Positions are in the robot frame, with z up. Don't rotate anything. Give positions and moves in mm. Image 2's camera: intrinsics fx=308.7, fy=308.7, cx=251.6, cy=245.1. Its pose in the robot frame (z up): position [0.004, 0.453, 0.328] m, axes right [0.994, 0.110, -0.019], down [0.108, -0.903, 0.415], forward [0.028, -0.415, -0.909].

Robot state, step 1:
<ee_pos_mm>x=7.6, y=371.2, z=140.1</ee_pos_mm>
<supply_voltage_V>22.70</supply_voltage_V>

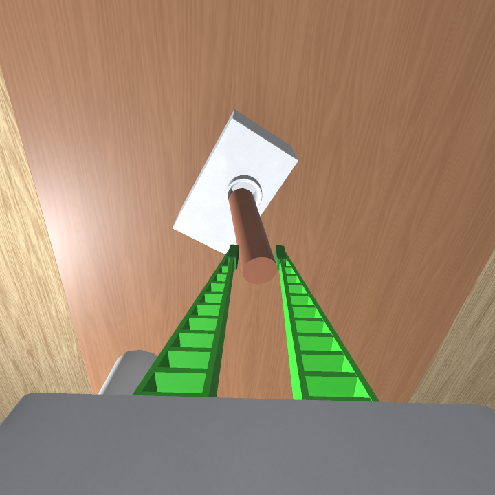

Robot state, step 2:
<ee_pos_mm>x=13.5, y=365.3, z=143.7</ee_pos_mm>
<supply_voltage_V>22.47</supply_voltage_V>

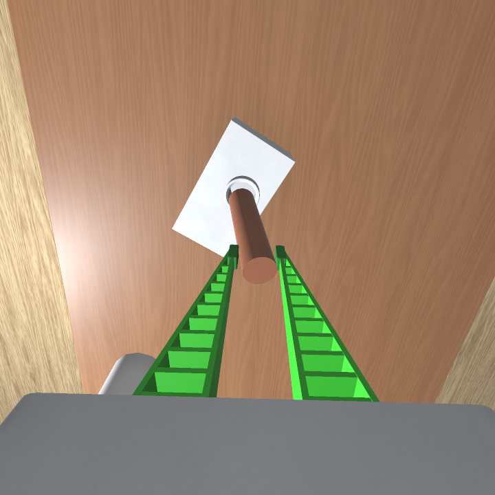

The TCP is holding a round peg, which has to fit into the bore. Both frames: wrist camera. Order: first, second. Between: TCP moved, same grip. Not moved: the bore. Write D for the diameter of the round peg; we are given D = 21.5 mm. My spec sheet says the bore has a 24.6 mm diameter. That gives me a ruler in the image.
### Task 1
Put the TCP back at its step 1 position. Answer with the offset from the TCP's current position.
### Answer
x=-5.9, y=5.9, z=-3.6

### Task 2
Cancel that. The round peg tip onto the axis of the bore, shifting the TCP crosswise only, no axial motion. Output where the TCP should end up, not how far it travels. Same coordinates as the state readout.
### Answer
x=13.3, y=366.3, z=143.7
